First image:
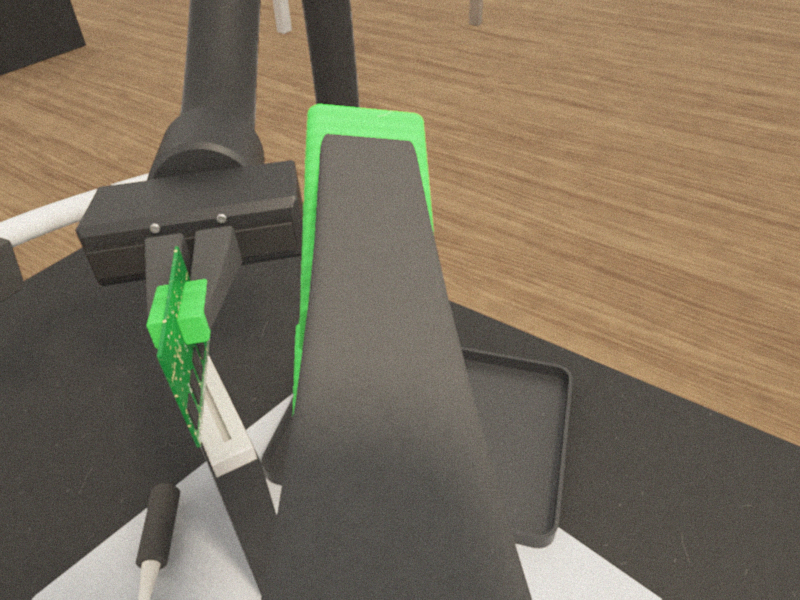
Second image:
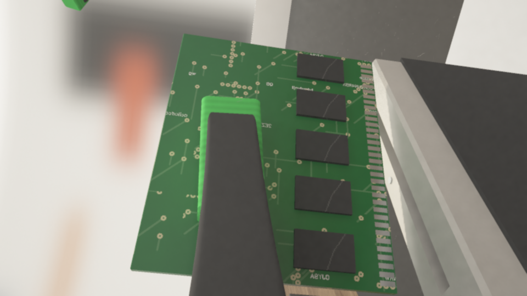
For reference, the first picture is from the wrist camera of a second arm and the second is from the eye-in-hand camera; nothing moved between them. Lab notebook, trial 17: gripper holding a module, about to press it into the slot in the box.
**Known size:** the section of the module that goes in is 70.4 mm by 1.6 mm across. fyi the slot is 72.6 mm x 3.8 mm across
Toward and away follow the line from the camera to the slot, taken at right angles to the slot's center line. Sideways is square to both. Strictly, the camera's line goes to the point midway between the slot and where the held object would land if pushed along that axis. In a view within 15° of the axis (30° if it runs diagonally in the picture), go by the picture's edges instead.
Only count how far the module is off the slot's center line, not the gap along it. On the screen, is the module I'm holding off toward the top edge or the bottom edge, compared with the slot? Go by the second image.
top
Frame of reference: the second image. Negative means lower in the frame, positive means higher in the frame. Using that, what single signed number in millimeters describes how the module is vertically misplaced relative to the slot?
+1.8 mm
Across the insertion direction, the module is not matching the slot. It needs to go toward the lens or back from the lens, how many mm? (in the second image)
Toward the lens, 2.1 mm.
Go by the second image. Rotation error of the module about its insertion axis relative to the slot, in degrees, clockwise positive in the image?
+21
